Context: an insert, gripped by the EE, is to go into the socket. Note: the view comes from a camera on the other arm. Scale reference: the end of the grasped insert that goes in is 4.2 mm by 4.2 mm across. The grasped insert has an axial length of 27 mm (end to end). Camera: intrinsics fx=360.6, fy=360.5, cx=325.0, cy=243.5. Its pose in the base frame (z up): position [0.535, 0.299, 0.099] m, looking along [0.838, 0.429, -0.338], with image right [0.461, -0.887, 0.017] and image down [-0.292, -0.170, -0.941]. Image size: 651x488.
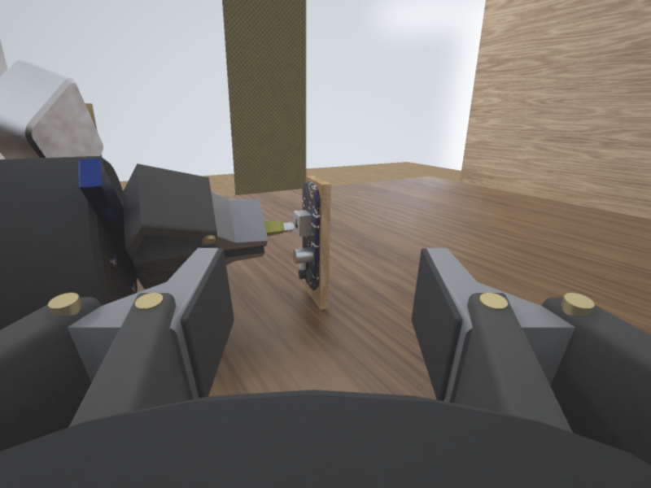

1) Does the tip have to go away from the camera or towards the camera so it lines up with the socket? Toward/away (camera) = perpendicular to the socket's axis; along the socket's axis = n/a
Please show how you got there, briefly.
Tip at [293, 226], socket at [296, 223]
Gap along the axis ≈ 2.6 mm
Pushed straight in, it lands at [298, 226]
Its miss has a component of 1.9 px towards the camera
Scale that way ≈ 0.52 px/mm
Offset = 1.9 / 0.52 = 3.7 mm
=> Away
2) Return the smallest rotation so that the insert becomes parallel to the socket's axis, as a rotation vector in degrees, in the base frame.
[0, 0, -1]
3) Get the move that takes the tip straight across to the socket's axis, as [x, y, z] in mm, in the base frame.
[2.6, 2.9, 0.3]
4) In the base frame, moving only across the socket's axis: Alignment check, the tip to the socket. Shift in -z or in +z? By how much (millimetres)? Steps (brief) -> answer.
Move down in the image ≈ -1.4 mm, along [-0.20, -0.22, -0.95]
Move away from the camera ≈ 3.6 mm, along [0.64, 0.71, -0.30]
z: -1.4 × -0.95 + 3.6 × -0.3 = 0.2 mm
=> +z, 0.2 mm
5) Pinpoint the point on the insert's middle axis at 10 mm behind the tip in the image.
[274, 228]
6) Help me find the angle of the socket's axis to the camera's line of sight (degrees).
75 deg
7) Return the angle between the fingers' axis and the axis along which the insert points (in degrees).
1 deg
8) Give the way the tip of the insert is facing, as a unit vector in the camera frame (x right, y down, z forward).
[0.93, -0.11, 0.35]
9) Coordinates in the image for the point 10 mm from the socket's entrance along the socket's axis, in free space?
[277, 225]
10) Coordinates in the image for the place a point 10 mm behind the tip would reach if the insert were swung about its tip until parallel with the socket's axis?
[274, 228]
